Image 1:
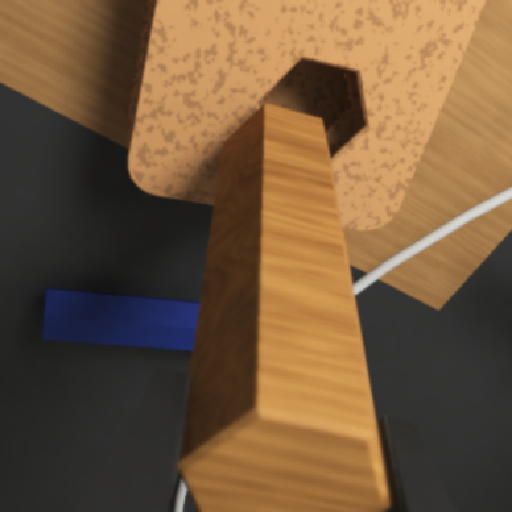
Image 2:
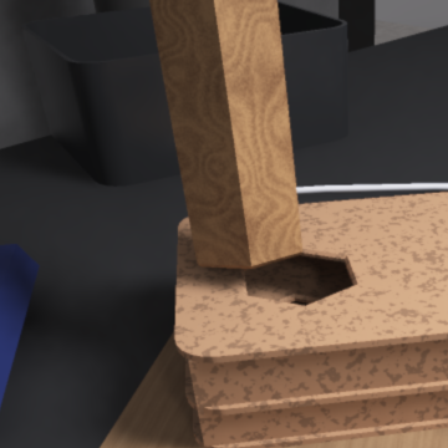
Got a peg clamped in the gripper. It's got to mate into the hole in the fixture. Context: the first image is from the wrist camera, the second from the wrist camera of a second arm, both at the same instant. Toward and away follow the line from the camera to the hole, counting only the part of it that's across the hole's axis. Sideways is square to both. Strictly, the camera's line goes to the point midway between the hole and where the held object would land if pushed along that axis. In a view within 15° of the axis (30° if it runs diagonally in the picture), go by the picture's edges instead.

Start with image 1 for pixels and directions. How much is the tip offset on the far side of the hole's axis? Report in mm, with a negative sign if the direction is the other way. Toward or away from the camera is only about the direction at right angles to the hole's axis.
4

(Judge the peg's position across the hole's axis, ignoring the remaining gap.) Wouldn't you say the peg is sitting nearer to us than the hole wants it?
No

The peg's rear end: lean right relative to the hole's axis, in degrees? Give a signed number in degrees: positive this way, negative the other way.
-9

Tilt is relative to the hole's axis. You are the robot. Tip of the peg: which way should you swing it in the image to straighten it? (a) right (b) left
b

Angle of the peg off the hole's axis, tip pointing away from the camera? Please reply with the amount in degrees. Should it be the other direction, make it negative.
6
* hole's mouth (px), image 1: x=313, y=115
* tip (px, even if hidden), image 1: x=279, y=155
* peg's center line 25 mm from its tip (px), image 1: x=279, y=188
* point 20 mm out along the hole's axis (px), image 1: x=328, y=139
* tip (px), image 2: x=249, y=253
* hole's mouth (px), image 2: x=297, y=274
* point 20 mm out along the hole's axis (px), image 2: x=293, y=213
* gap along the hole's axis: 4 mm
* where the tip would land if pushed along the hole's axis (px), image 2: x=250, y=265
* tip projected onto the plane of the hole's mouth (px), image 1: x=276, y=150
